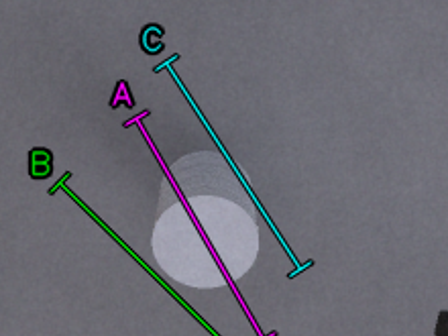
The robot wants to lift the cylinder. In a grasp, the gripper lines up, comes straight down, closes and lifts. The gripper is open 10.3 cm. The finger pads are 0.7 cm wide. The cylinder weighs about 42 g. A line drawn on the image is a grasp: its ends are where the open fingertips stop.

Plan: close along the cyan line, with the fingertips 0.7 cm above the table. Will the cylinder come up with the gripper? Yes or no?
No
